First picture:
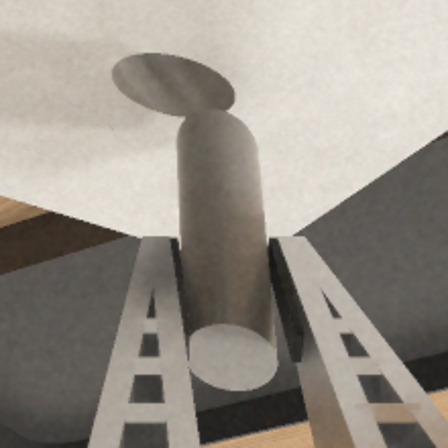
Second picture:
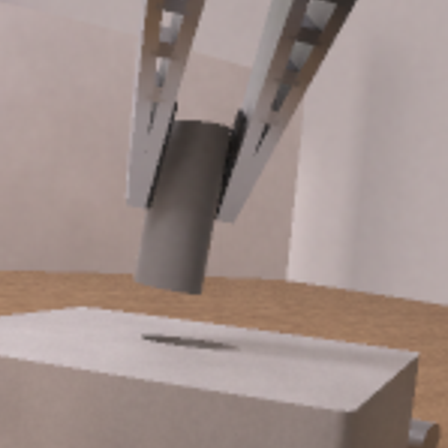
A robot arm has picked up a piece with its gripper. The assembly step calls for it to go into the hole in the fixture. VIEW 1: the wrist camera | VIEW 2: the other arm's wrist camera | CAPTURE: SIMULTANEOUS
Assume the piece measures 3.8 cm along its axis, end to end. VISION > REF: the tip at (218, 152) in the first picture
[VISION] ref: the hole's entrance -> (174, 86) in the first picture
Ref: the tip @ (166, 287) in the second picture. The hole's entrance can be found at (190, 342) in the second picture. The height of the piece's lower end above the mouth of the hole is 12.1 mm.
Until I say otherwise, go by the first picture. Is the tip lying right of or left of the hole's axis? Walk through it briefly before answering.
Tip at (218, 152), hole at (174, 86)
Gap along the axis ≈ 12.1 mm
Pushed straight in, it lands at (209, 95)
Its miss has a component of 32.5 px right
Scale that way ≈ 5.87 px/mm
Offset = 32.5 / 5.87 = 5.5 mm
Answer: right

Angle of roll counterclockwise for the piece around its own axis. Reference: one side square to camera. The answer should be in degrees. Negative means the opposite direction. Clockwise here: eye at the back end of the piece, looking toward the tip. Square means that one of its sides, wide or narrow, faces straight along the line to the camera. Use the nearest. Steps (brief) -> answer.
Across its tip, its midline runs from (179, 158) to (257, 145)
Square to the camera, that would run from (178, 154) to (257, 149)
So it's rolled about 9° counterclockwise
Answer: +9

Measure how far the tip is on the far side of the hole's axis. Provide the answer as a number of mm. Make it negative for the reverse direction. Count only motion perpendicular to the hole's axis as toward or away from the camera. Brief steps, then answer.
The first picture: tip at (218, 152), hole at (174, 86)
The second picture: tip at (166, 287), hole at (190, 342)
Let g be the gap along the axis, d the offset away from the first picture's camera, and s the offset to the right in the first picture
s ≈ 5.5 mm
In the first picture it looks 11.7 mm out along the axis: 0.78 g + 0.63 d - 0.01 s = 11.7
In the second picture it looks 12.2 mm out along the axis: 0.99 g + 0.12 d - 0.05 s = 12.2
Solving: g = 12.2 mm, d = 3.6 mm
Answer: +3.6

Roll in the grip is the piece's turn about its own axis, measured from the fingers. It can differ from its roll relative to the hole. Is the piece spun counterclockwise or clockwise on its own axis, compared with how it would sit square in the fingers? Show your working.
Across its tip, its midline runs from (179, 158) to (257, 145)
Square in the fingers, that would run from (178, 151) to (257, 152)
So it's rolled about 16° counterclockwise
Answer: counterclockwise

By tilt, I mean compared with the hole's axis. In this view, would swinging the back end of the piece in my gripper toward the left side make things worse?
Yes

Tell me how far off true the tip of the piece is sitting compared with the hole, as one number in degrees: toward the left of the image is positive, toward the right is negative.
-5°

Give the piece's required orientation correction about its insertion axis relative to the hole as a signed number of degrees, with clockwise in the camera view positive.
-39°

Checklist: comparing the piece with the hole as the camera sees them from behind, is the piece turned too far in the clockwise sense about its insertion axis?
Yes
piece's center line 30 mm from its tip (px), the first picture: (228, 312)
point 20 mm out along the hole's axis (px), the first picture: (188, 183)
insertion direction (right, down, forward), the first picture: [-0.07, -0.84, 0.54]
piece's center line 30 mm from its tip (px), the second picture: (189, 158)
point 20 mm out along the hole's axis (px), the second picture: (198, 256)
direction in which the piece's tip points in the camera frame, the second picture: [-0.18, 0.98, 0.13]
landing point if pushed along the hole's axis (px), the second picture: (162, 339)
